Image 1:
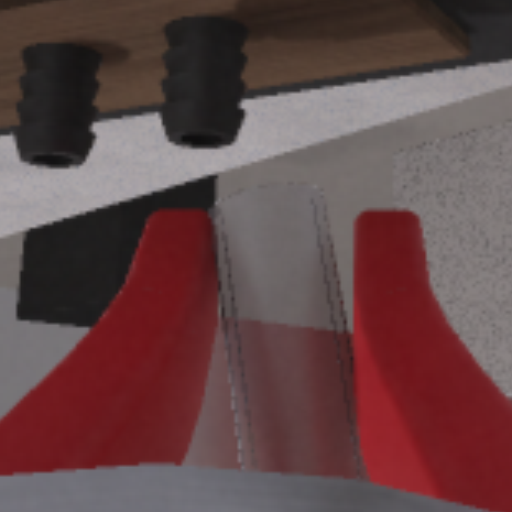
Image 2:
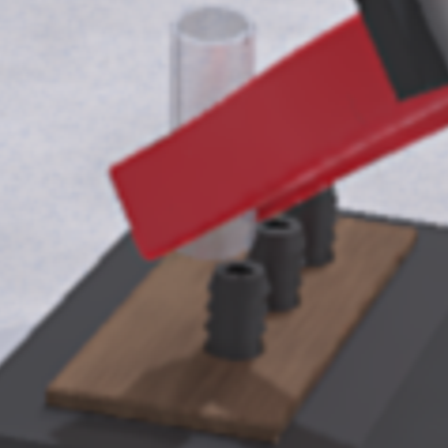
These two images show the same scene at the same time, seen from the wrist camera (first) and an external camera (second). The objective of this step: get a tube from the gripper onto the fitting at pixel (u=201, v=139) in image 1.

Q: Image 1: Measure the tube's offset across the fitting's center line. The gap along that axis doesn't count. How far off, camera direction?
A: 1.4 mm too close to the camera.

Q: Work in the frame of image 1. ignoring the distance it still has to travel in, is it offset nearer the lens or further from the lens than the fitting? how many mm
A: nearer the lens, 1.4 mm

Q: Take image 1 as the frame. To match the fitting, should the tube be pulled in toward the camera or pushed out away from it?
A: Pushed out

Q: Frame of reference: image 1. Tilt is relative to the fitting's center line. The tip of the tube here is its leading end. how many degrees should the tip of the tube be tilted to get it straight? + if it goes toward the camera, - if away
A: +6°

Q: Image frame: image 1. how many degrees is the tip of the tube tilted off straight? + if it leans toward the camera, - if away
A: -6°

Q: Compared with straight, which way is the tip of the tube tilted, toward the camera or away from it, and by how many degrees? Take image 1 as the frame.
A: Away from the camera, 6°

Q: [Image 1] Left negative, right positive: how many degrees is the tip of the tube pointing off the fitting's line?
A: -9°

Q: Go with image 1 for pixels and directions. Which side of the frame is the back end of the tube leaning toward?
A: Right

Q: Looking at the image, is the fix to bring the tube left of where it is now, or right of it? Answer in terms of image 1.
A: The fix is to bring it left.

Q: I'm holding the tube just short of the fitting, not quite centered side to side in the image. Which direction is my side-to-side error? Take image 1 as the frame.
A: Rightward.

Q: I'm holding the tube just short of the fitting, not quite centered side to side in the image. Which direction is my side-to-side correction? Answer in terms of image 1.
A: Leftward.
